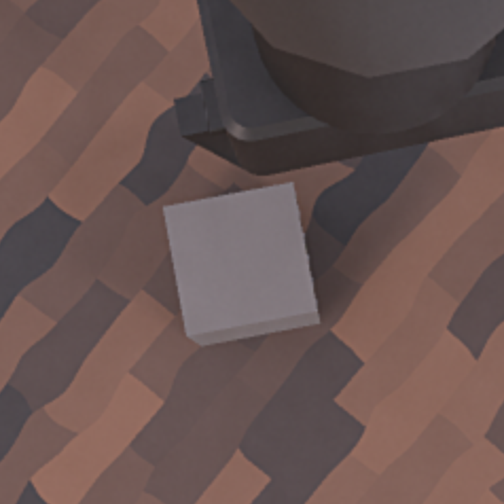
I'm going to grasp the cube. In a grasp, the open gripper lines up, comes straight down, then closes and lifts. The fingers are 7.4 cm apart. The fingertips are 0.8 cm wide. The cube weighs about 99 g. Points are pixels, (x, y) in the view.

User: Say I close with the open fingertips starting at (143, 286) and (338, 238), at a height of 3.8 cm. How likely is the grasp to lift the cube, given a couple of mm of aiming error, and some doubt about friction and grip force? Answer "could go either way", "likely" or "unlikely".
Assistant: likely
